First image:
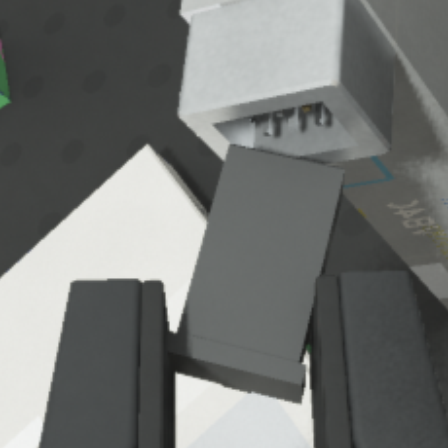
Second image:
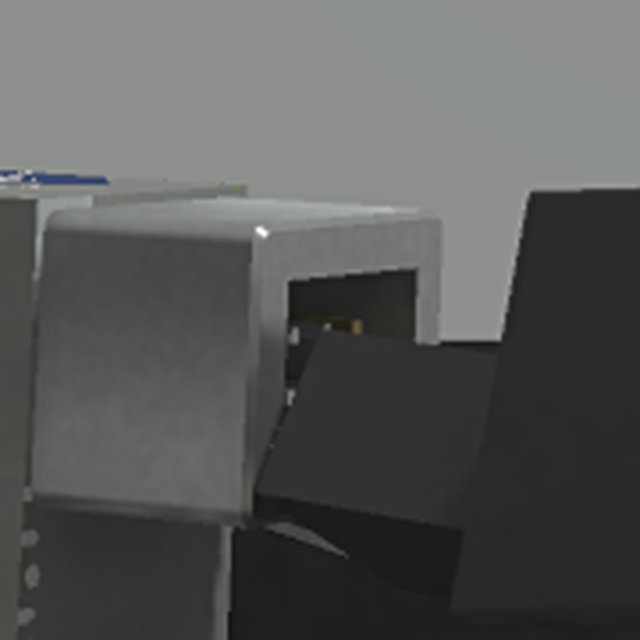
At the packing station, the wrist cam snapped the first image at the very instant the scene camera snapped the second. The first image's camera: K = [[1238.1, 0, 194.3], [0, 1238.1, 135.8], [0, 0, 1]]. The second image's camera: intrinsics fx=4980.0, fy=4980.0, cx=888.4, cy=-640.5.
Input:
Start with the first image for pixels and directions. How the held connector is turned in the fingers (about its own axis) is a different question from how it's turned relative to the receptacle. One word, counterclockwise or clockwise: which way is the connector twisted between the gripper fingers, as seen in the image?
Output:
counterclockwise
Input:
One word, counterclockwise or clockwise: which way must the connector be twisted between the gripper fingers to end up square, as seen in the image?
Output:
clockwise
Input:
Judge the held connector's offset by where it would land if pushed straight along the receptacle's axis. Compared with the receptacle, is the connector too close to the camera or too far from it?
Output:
Too far
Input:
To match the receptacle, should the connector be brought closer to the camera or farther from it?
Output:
Closer
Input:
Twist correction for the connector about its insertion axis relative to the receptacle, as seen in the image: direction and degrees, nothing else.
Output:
counterclockwise 27°
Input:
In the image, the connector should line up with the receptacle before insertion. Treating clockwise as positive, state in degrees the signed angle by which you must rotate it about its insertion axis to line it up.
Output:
-27°
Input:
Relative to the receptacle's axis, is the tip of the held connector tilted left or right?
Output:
right
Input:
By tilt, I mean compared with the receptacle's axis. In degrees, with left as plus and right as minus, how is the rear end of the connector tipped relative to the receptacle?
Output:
+9°
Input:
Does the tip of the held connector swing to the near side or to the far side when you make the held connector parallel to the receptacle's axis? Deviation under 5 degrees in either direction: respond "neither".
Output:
far side
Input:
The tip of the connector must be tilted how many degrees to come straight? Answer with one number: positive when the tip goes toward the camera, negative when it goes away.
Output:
-7°
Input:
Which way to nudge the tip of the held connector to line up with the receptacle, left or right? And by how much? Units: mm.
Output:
left, 0.5 mm
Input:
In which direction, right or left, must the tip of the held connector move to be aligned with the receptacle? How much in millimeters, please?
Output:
left, 0.5 mm
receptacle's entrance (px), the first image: (285, 134)
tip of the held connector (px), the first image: (287, 170)
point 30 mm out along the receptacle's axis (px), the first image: (260, 422)
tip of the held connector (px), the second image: (355, 458)
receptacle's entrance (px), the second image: (351, 364)
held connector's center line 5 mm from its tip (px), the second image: (431, 472)
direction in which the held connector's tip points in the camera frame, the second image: [-0.80, 0.01, 0.60]
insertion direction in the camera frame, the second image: [-0.91, 0.02, 0.42]
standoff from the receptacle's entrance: 1.5 mm
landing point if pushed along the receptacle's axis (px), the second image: (328, 456)
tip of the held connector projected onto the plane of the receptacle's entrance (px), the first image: (288, 157)
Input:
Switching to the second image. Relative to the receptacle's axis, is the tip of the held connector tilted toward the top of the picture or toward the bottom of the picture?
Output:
up
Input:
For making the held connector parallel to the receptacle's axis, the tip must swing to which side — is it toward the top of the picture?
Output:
no
